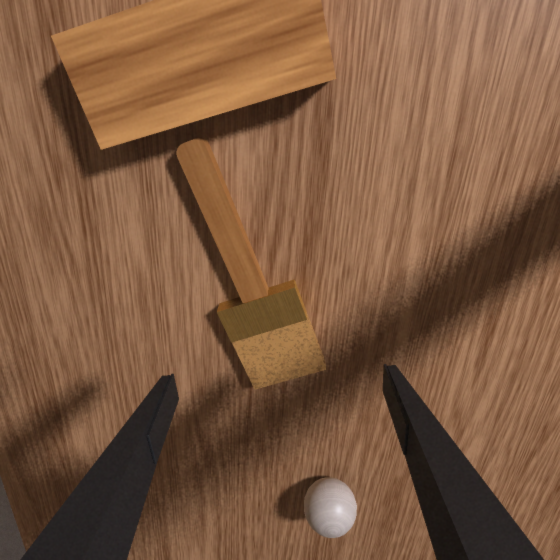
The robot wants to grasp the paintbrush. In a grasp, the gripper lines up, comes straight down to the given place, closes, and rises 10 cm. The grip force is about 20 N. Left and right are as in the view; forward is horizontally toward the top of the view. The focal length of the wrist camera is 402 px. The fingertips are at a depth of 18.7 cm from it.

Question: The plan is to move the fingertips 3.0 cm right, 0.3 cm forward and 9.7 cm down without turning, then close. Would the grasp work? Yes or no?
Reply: No
